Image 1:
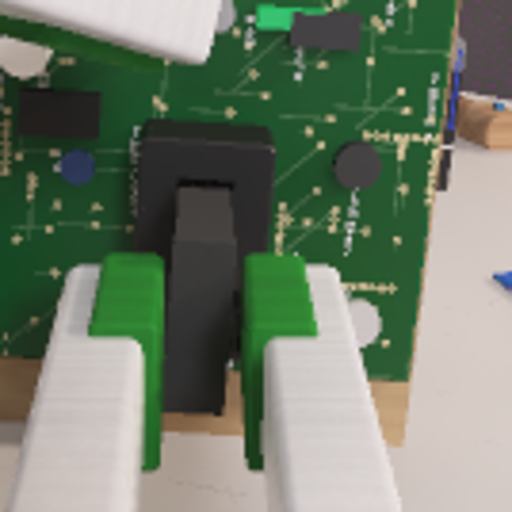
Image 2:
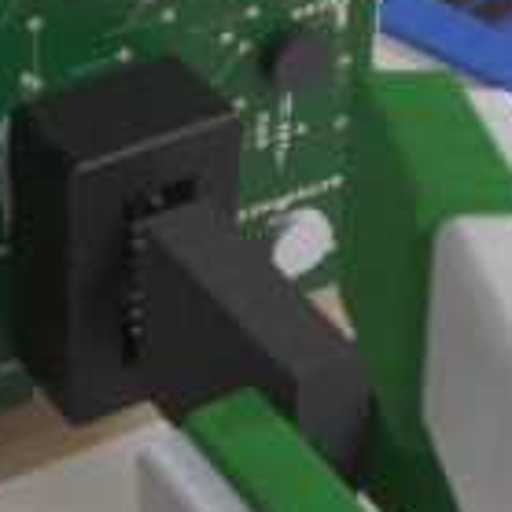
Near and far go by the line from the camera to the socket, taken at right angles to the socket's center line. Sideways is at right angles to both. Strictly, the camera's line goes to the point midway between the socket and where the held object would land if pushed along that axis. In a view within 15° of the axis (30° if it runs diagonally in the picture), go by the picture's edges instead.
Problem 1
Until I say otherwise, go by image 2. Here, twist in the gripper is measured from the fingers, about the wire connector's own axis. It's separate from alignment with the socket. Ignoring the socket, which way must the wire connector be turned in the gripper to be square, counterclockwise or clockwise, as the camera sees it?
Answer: It must be turned counterclockwise in the gripper.
